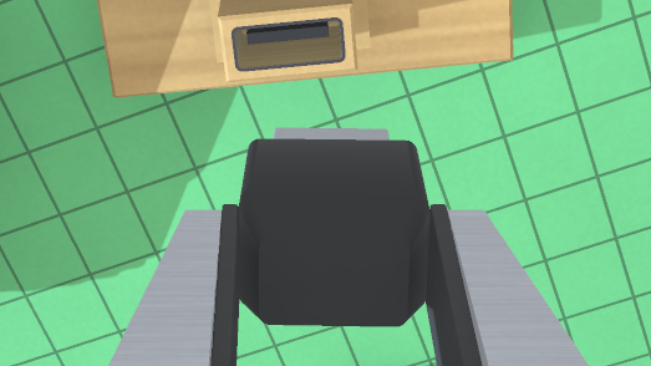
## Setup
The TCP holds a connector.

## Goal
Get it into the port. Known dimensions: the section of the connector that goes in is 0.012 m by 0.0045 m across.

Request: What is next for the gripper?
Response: Tilt the connector's rear end 5° to the far side, pivoting on its tip. Roll it 6° counterclockwise, as seen from its rear end. Move the connector 4.4 mm left and 4.9 mm to the near side. Then guide it straight in.
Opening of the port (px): (288, 44)
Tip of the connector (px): (330, 147)
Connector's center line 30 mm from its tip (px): (333, 261)
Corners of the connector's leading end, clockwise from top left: (274, 126), (388, 128), (386, 168), (274, 167)
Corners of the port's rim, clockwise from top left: (234, 30), (339, 20), (342, 59), (238, 69)
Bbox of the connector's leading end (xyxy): [274, 126, 388, 168]
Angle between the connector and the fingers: 8°
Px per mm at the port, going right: 8.5
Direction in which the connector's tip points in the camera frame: [0.03, -0.36, 0.93]

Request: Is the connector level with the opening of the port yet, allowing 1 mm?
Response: No
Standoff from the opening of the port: 18.9 mm
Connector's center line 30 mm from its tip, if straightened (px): (339, 291)
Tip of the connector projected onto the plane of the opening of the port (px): (326, 82)
